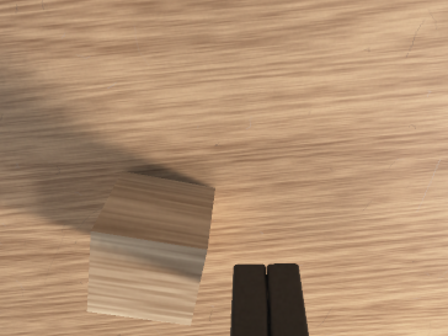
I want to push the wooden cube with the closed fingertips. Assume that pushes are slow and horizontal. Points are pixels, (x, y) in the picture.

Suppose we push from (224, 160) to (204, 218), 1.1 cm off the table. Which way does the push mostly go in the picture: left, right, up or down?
down

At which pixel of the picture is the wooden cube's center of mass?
(155, 245)

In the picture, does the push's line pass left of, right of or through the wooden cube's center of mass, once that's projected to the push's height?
Right of it

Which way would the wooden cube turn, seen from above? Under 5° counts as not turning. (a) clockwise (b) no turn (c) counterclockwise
a
